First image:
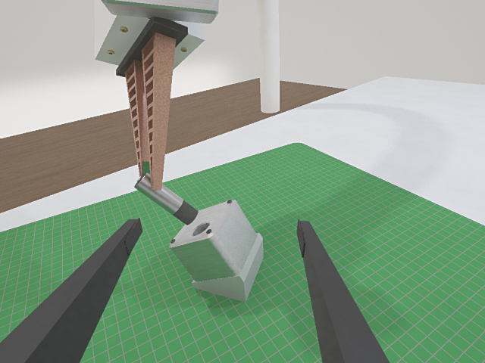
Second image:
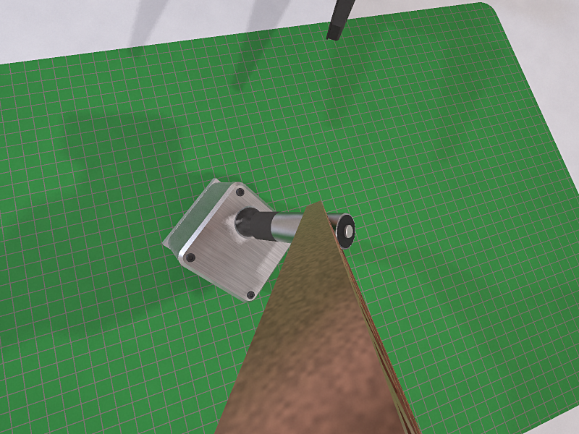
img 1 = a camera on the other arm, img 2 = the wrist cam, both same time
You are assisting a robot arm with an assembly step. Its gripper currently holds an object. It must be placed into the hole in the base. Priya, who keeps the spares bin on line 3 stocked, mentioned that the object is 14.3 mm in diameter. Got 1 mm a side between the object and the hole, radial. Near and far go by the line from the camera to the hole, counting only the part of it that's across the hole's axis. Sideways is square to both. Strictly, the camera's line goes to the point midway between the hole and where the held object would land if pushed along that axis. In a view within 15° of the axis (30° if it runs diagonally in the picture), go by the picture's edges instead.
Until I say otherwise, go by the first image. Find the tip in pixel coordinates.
[192, 218]
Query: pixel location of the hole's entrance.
[200, 228]
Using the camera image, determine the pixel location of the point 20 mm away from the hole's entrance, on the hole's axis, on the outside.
[186, 209]
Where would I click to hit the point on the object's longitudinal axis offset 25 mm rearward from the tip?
[167, 199]
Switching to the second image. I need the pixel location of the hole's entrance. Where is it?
[250, 222]
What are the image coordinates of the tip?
[259, 225]
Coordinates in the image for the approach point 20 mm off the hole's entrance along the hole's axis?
[266, 227]
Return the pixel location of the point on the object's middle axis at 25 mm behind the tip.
[297, 228]
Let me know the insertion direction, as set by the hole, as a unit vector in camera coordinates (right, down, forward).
[-0.51, -0.10, 0.85]
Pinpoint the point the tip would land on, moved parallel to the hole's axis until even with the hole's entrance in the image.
[251, 222]
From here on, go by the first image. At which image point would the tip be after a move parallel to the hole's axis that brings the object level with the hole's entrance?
[199, 228]
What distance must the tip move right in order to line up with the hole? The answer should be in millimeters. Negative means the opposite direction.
0.4
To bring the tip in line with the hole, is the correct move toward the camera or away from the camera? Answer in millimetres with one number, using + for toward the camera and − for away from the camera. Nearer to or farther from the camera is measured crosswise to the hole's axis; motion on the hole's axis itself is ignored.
0.3
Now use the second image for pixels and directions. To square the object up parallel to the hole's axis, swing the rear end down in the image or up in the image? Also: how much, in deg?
9 degrees down
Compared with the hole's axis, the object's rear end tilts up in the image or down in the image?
up
